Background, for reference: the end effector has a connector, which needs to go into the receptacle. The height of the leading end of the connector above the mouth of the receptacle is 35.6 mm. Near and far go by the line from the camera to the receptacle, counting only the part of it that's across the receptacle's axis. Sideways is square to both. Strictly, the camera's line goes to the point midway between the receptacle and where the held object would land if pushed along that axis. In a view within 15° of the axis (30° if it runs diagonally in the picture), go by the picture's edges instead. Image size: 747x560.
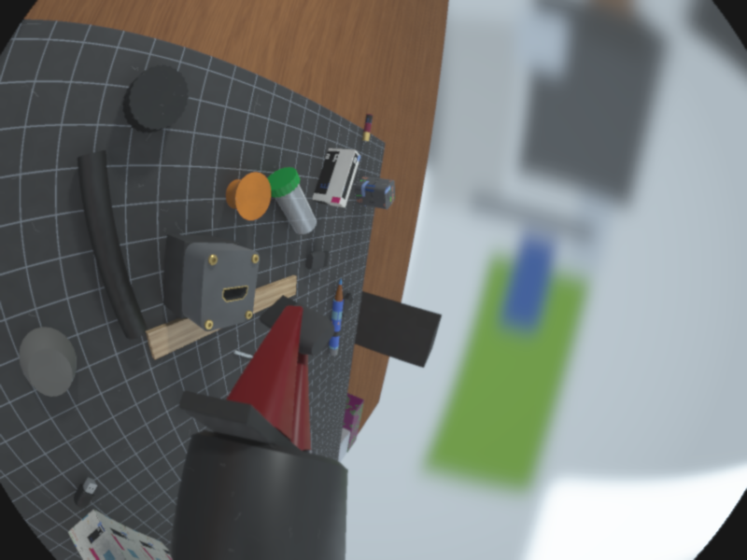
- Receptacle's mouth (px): (235, 293)
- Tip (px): (272, 310)
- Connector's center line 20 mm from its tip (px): (296, 324)
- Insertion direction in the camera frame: [-0.91, -0.25, 0.33]
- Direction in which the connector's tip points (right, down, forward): [-0.87, -0.33, 0.38]
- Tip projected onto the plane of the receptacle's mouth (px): (235, 292)

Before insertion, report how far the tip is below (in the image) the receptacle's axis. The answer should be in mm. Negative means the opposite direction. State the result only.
-0.7

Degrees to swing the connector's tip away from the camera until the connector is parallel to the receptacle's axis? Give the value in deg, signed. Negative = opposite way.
-1

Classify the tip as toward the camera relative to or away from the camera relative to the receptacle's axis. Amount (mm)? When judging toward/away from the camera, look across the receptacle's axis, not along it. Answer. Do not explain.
Toward, 0.9 mm

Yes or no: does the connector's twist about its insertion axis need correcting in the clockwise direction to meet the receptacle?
Yes

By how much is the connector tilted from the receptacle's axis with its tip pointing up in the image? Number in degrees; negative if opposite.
6
